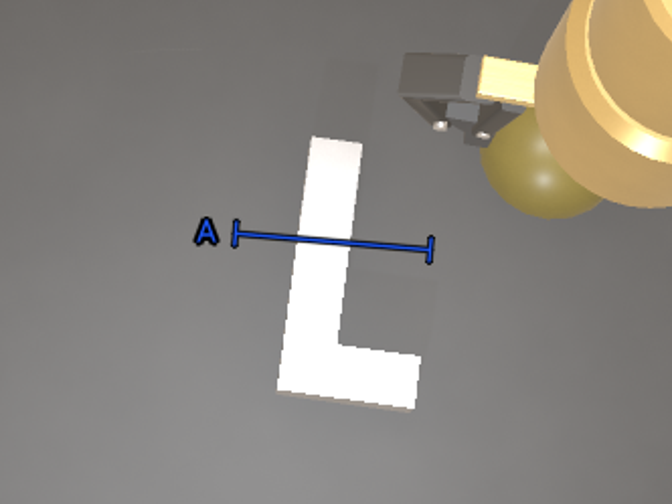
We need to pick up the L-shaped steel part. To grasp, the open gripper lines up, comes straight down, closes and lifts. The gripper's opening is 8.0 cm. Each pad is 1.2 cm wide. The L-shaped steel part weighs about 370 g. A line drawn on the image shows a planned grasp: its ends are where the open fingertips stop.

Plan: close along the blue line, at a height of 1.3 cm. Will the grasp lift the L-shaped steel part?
Yes
